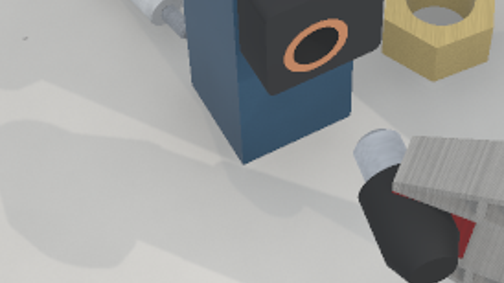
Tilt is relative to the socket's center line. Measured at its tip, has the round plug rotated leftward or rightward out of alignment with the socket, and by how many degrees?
Rightward, 9°
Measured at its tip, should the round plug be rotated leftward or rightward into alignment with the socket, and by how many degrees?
Leftward, 9°
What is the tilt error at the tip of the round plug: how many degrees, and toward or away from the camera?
4° away from the camera
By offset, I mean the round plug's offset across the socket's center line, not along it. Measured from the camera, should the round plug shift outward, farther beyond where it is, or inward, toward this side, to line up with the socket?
Inward
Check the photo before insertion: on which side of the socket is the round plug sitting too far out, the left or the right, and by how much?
The left, 1 mm
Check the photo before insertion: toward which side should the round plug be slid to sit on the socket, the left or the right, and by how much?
The right, 1 mm
